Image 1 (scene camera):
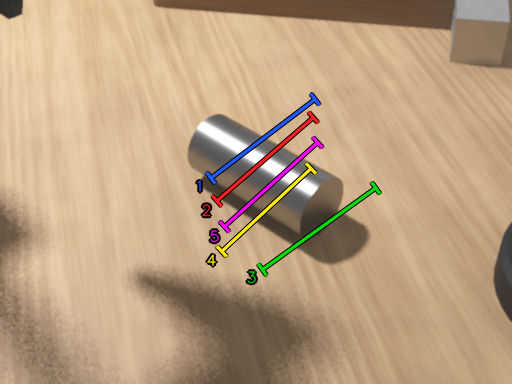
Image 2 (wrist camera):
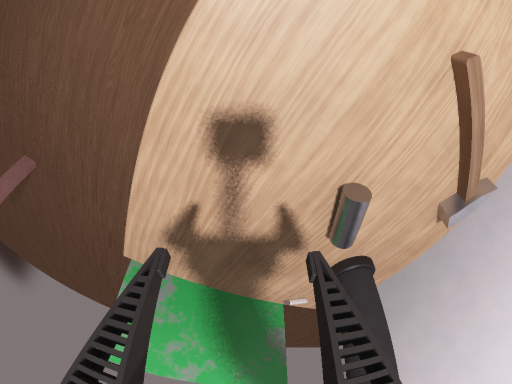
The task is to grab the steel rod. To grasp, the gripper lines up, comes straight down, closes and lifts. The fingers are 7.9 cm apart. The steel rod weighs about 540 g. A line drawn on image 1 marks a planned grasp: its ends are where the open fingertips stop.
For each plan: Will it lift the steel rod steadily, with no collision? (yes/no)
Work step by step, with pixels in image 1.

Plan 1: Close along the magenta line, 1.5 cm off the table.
Open fingertips: (224, 226) and (317, 142)
Way in: clear.
The fingers overlap it by 1.9 cm from their tips.
Width at the pads: 3.3 cm
Once gripped, the pads press on it about 5° from head-on.
Weight: about 540 g
Center of mass: (263, 173), 0.7 cm horizontally from the middle of where it's gripped
The pads can hold that.
Answer: yes
